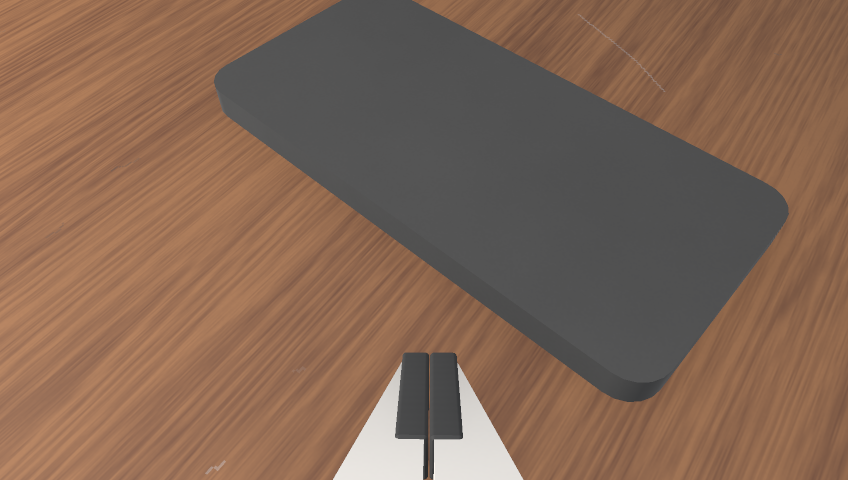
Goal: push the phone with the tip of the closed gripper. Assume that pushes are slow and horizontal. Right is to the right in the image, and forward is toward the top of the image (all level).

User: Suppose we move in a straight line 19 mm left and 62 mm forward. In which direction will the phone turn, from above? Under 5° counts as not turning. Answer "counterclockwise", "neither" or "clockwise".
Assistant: clockwise
